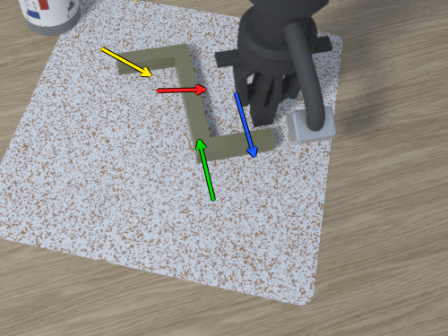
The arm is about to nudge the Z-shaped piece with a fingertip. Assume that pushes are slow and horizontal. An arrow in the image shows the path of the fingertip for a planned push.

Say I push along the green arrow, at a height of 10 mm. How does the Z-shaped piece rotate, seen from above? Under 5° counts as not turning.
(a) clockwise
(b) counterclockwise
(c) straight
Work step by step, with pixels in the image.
The push goes from (213, 199) to (199, 141).
In the image, it goes mostly up.
The center of mass is at (191, 100).
The push's line passes through the center of mass.
Pushing up, through the center of mass, slides it with almost no turn.
Answer: c
